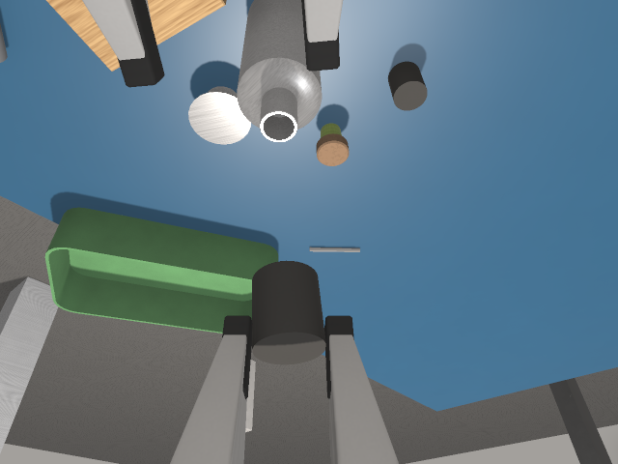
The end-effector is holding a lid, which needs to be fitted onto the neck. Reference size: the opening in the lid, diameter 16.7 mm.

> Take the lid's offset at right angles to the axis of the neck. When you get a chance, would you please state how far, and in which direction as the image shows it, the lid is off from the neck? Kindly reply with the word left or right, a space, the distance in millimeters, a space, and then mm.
right 3.2 mm

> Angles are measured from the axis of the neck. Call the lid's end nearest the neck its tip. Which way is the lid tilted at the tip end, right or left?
Left

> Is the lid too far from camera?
No

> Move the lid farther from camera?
Yes

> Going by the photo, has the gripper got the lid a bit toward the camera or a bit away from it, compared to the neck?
A bit toward the camera, 1.2 mm.
